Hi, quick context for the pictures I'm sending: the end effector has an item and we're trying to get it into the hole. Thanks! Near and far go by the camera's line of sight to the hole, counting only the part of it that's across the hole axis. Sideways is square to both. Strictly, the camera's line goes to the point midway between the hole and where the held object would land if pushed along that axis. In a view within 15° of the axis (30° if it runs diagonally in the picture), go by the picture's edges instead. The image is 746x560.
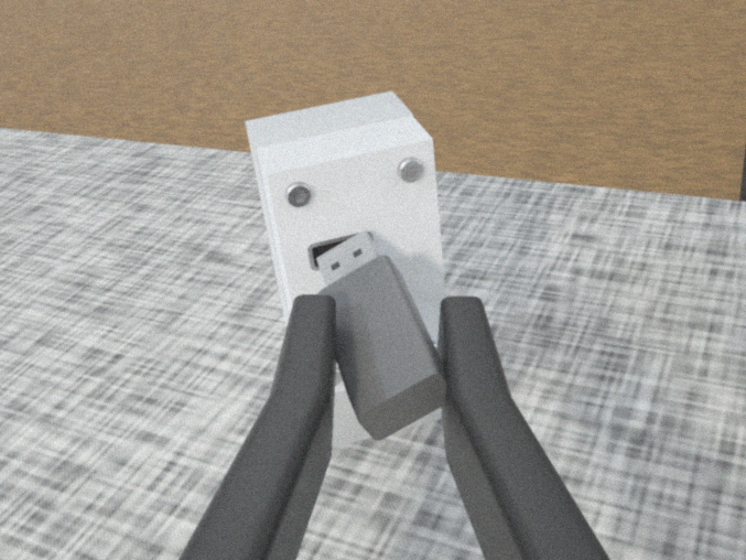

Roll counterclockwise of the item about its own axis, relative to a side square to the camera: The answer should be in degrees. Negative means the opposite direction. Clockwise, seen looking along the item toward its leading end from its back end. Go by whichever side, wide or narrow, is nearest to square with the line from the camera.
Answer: 11.9

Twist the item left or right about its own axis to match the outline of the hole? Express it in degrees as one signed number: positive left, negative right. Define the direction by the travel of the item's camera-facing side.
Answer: -23.1

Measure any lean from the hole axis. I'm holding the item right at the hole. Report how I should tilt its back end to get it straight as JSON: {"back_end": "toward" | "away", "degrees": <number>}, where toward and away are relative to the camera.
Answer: {"back_end": "toward", "degrees": 7.7}

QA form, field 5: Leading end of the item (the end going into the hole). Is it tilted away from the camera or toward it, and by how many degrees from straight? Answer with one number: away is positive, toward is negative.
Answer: -7.7°

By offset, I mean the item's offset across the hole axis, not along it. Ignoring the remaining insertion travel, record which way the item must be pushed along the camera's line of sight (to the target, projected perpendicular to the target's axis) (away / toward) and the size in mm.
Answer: Away, 1.3 mm

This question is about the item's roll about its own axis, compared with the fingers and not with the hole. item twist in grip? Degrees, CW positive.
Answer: -28.4°

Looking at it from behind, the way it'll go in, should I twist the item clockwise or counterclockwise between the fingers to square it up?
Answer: clockwise
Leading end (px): [345, 250]
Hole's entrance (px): [341, 251]
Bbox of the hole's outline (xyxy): [311, 234, 371, 267]
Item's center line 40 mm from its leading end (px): [397, 385]
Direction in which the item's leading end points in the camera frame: [-0.24, -0.59, 0.77]
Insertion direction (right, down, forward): [-0.24, -0.47, 0.85]
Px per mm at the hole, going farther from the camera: 4.0
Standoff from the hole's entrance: 2.4 mm
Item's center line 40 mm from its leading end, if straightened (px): [398, 359]
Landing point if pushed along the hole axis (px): [342, 244]
